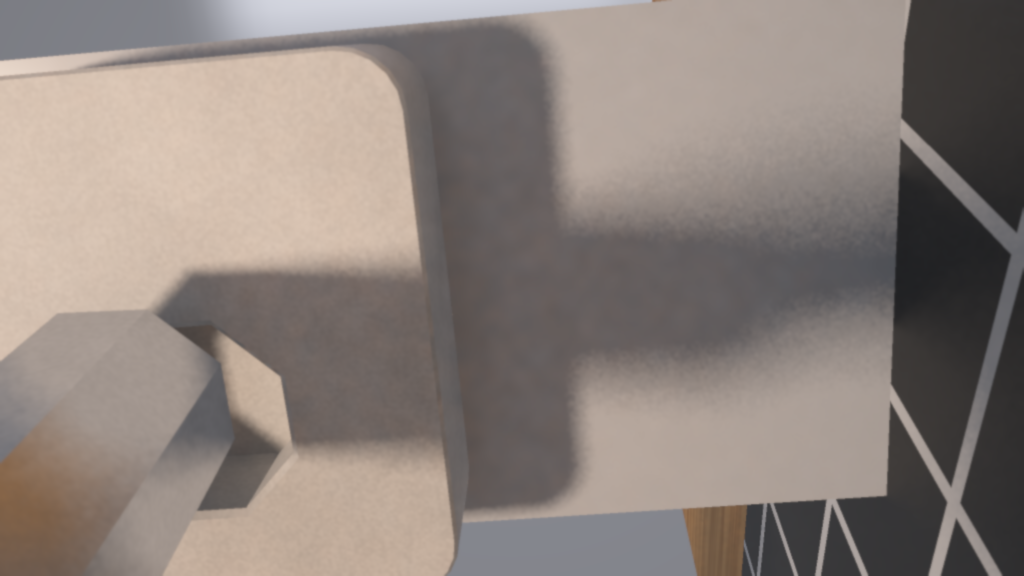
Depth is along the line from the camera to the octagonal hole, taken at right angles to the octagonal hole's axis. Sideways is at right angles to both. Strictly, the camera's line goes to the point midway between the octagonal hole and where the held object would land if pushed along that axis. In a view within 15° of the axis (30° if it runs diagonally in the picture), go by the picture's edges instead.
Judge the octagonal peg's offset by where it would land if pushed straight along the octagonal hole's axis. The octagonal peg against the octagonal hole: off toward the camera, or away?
toward the camera

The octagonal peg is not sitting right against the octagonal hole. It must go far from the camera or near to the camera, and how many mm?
Far from the camera, by 4.5 mm.

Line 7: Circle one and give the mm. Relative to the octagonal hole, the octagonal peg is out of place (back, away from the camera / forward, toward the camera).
Forward, toward the camera, 4.5 mm

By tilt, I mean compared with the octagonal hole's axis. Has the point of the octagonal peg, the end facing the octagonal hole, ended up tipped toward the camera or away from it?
Toward the camera

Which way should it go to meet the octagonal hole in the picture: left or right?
Right

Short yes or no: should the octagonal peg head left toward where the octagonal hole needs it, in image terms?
No

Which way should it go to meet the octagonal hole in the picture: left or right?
Right

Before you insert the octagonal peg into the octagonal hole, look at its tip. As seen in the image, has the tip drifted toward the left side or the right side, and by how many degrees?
The left side, 5 degrees

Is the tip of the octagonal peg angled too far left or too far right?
Too far left

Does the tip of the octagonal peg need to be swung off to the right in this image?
Yes.
